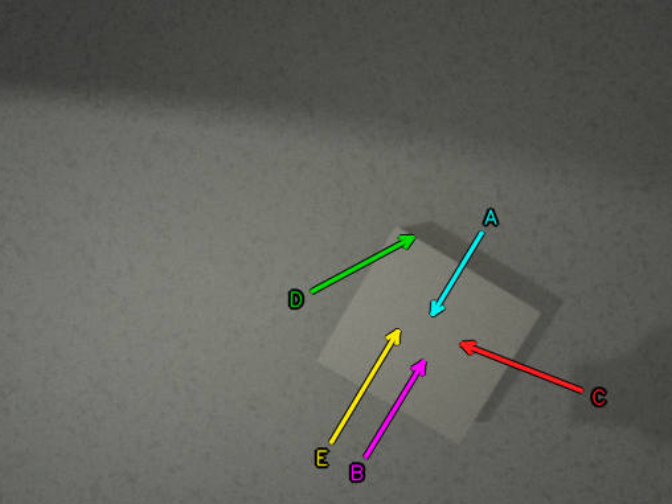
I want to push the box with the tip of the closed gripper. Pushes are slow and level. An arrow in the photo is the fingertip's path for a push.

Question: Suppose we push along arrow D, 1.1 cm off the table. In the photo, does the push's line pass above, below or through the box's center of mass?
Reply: Above it

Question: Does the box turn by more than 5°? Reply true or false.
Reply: true
